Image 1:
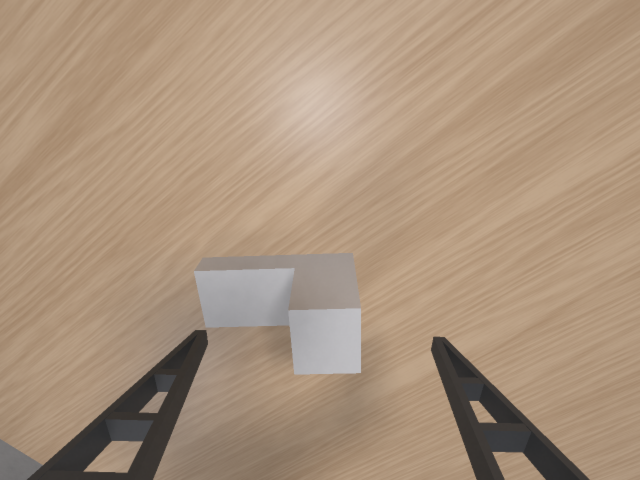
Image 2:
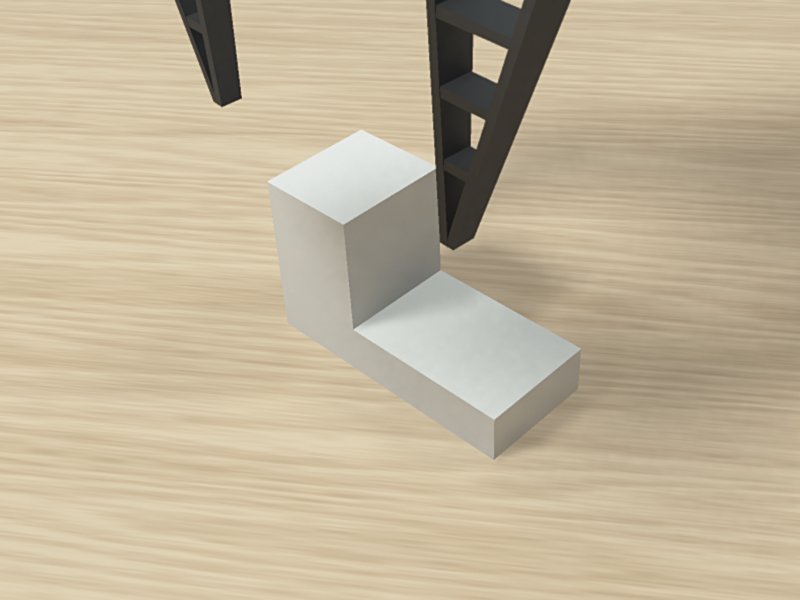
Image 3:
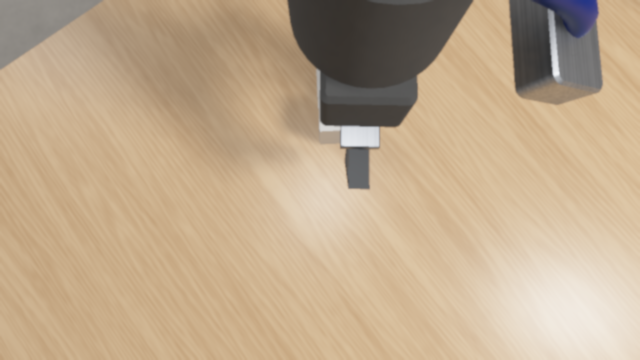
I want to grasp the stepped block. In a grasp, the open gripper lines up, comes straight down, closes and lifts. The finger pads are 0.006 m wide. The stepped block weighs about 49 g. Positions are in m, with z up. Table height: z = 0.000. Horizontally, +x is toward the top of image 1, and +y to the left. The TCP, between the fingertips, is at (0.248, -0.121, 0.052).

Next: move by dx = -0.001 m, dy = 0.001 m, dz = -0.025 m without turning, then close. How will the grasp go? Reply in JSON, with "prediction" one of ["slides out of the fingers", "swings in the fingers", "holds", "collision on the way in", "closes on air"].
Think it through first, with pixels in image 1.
Open fingertips: (223, 298) and (413, 303)
Their height above the table: 0.027 m
Way in: clear.
The fingers overlap it by 0.018 m from their tips.
Width at the pads: 0.026 m
Once gripped, the pads press on it head-on.
Weight: about 49 g
Center of mass: (299, 302), 0.014 m horizontally from the middle of where it's gripped
The pads can hold that.
Answer: {"prediction": "holds"}

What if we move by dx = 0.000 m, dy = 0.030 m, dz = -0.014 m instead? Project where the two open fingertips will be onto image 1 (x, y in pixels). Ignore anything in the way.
(139, 312) and (343, 318)

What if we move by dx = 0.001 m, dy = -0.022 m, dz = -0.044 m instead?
(281, 273) and (454, 278)

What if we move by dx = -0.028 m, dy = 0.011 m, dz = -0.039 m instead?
(216, 330) and (380, 335)

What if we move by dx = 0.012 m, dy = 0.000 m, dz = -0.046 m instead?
(233, 248) and (409, 253)
